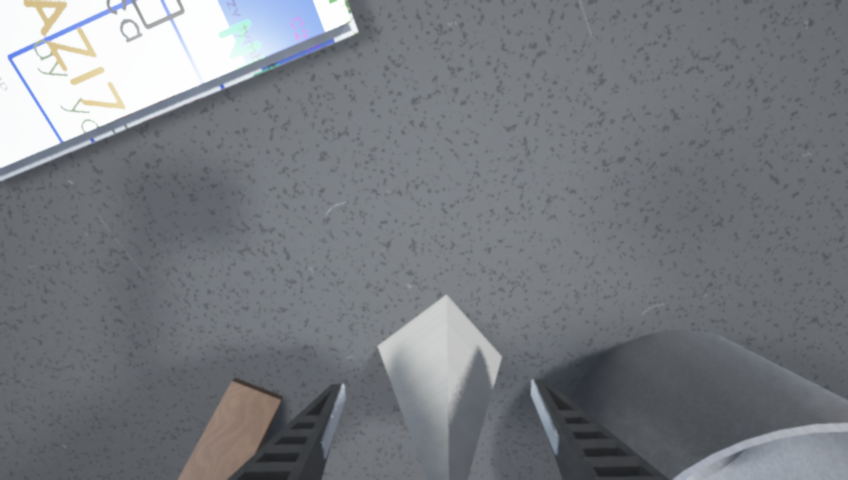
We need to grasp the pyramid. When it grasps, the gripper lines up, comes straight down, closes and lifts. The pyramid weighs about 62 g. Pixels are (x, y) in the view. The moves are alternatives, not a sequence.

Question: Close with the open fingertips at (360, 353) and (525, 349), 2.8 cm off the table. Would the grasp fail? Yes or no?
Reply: Yes

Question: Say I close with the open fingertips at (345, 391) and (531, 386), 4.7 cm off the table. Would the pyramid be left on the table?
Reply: Yes
